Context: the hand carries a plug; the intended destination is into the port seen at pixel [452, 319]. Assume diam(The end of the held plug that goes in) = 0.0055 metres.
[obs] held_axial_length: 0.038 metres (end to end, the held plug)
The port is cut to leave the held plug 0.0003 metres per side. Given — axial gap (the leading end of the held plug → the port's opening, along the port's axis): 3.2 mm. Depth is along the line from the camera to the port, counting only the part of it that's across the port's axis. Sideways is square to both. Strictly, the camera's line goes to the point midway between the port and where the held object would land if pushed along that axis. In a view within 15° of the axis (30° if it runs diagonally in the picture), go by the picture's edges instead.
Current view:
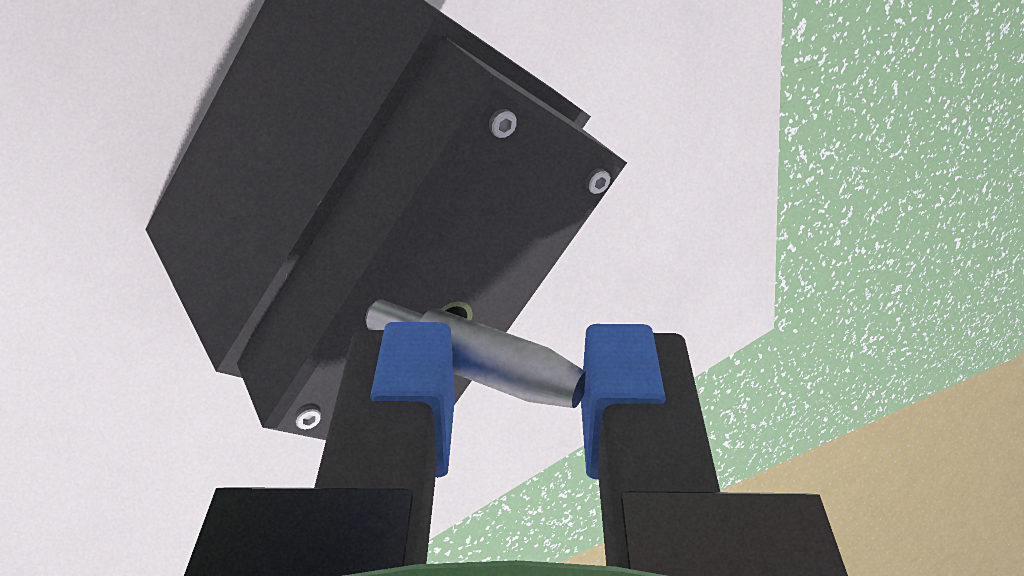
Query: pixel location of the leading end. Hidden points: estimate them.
x=372, y=313

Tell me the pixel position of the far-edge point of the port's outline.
x=458, y=329

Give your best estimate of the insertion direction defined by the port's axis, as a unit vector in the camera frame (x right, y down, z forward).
[-0.47, -0.53, 0.71]

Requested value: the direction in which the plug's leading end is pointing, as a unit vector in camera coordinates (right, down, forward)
[-0.88, -0.29, 0.38]

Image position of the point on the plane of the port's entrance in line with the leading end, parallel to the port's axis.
x=365, y=303

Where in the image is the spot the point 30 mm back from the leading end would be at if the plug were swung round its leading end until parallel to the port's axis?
x=446, y=430

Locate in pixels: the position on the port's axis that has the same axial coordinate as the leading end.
x=459, y=329

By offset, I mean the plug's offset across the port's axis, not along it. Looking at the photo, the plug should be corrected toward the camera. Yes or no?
No

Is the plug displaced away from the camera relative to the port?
No

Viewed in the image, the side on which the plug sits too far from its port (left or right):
Left

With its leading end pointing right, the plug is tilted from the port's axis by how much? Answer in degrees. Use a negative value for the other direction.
-31

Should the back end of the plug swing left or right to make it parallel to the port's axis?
left
